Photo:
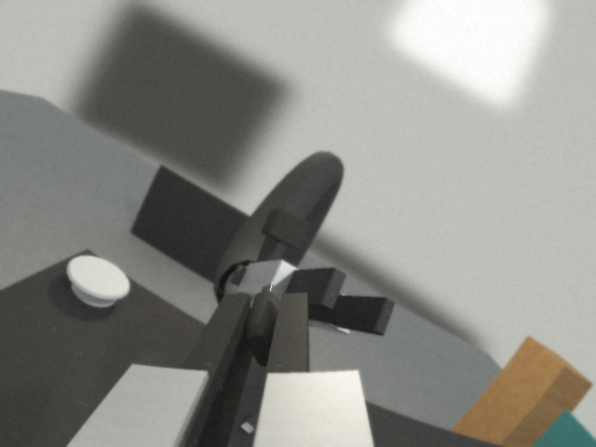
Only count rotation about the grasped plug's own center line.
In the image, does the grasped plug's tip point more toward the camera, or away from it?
Away
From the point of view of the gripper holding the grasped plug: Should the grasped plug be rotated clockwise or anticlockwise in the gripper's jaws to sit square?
Clockwise
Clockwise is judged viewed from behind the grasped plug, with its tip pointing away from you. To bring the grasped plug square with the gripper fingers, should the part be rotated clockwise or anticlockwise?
Clockwise
